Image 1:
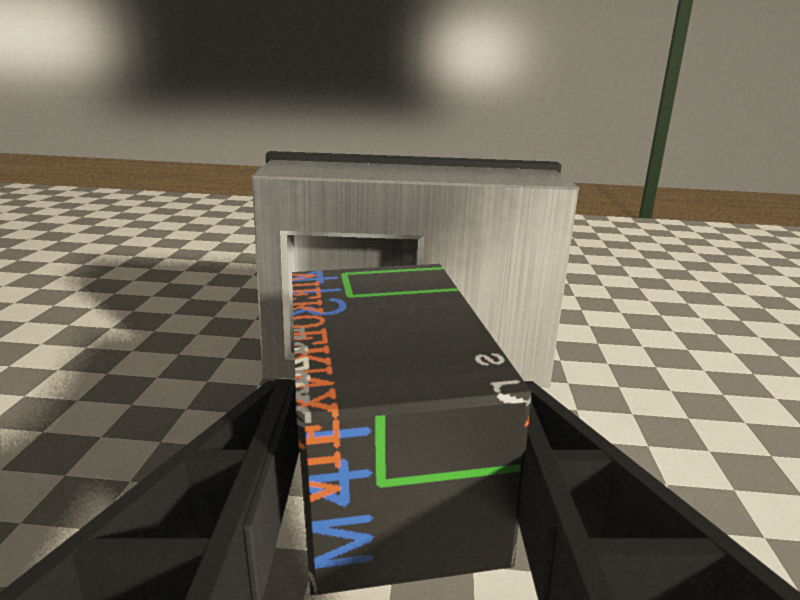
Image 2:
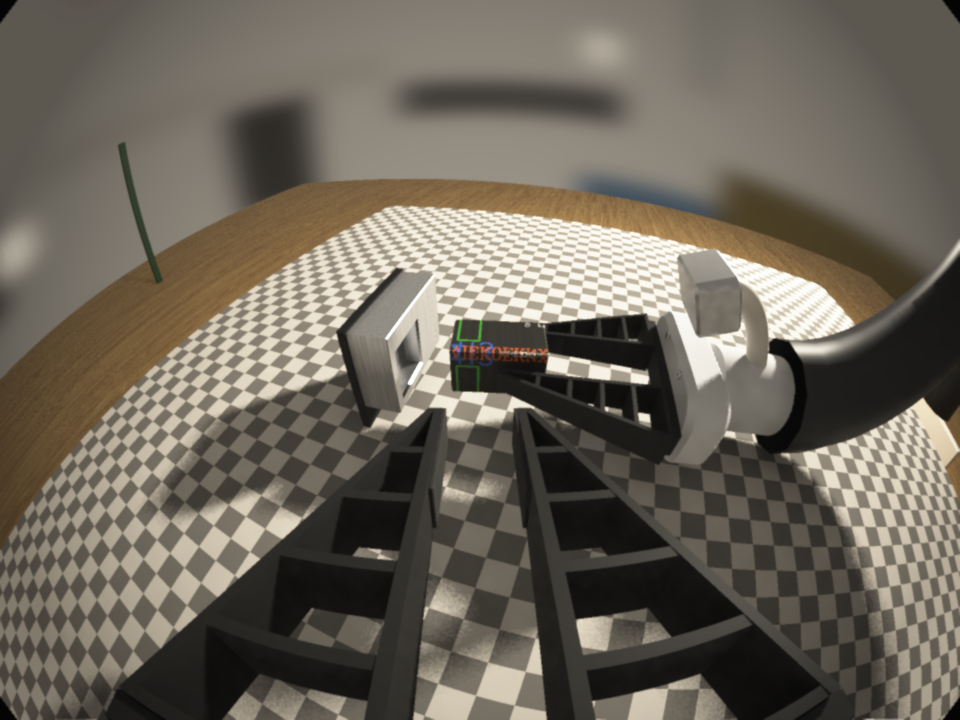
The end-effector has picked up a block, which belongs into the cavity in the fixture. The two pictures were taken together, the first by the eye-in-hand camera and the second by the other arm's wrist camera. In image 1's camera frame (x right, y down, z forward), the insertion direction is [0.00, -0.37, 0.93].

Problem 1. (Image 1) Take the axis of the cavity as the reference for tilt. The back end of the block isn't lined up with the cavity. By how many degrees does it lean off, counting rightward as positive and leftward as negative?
+10°
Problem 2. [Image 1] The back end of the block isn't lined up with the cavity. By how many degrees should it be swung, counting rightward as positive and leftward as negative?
-10°
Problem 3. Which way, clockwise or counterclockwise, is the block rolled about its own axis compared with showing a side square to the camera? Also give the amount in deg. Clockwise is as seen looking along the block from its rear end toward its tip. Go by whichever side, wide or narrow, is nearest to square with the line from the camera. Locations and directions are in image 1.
Clockwise, 14°
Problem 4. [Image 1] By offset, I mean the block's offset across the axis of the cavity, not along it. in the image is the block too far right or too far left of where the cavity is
too far right
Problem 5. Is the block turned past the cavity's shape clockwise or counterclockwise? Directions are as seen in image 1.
counterclockwise
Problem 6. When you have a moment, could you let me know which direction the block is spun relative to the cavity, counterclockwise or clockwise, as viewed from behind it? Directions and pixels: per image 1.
Counterclockwise
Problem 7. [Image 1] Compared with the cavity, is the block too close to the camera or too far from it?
Too close
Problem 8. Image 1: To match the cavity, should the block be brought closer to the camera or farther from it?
Farther
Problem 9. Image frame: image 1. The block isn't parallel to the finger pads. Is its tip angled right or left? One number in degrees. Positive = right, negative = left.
-10
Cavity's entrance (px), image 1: x=351, y=300
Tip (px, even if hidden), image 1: x=368, y=333
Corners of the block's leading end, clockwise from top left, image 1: x=296, y=274, x=434, y=266, x=431, y=385, x=304, y=396
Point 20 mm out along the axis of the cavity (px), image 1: x=344, y=334
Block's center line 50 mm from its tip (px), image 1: x=415, y=495
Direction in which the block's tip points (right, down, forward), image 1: [-0.17, -0.38, 0.91]
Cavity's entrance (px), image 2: x=410, y=358
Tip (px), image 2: x=453, y=355
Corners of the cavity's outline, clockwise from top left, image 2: x=417, y=321, x=421, y=362, x=403, y=395, x=396, y=352
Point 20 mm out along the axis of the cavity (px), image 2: x=443, y=363
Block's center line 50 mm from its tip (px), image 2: x=541, y=358
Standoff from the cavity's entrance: 24.4 mm
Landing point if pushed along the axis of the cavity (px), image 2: x=412, y=349
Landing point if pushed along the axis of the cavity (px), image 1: x=372, y=290
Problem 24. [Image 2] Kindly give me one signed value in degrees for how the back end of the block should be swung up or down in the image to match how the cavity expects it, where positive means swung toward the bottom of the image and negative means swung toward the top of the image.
+6°
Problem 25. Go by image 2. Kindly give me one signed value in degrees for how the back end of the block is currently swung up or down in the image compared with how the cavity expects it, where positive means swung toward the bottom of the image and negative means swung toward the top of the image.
-6°
